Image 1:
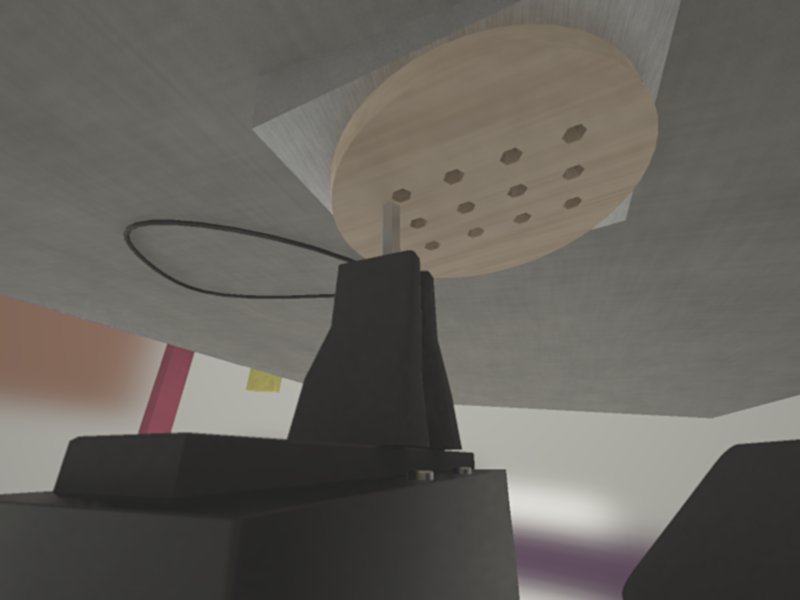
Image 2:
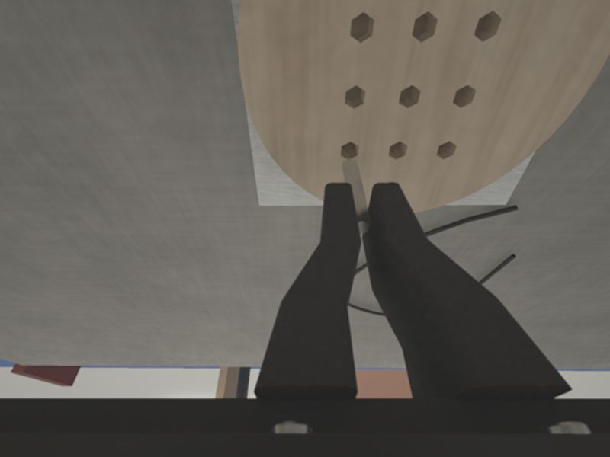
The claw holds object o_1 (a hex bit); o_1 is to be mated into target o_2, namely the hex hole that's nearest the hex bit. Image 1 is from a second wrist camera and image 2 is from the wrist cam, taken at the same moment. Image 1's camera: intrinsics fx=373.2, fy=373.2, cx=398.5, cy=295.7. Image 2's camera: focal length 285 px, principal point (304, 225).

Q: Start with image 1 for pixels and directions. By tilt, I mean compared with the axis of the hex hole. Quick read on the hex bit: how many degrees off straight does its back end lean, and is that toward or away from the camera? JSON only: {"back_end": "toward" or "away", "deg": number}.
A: {"back_end": "away", "deg": 2}

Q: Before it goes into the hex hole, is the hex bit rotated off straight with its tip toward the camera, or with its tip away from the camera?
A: It's rotated with its tip toward the camera.

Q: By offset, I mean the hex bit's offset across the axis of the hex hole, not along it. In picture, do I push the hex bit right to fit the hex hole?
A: Yes

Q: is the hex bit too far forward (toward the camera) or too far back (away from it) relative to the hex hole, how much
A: too far back, 1.1 mm

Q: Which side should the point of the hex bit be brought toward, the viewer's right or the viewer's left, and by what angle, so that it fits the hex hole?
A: The viewer's left, 6°
